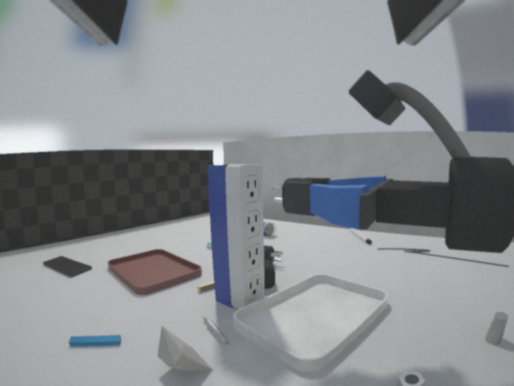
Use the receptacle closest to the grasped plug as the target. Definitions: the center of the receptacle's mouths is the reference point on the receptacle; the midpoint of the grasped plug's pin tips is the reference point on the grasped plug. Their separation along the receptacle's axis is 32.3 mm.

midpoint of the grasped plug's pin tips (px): [274, 194]
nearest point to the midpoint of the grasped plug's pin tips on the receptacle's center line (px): [276, 190]
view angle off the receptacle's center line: 51 degrees
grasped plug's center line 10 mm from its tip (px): [282, 194]
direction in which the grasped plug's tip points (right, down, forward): [-0.74, -0.04, 0.67]
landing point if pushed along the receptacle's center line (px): [249, 192]

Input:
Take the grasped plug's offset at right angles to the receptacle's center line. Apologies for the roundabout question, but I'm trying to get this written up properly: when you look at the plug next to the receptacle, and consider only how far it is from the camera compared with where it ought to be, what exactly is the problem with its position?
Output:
It's too close to the camera

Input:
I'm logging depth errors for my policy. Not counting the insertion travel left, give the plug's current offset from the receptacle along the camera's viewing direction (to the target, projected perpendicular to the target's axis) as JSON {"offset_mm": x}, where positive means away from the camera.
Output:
{"offset_mm": -3.6}

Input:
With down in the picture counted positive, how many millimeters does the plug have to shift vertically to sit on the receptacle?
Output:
-4.1 mm

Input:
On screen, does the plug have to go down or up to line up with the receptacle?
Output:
Up
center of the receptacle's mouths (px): [251, 188]
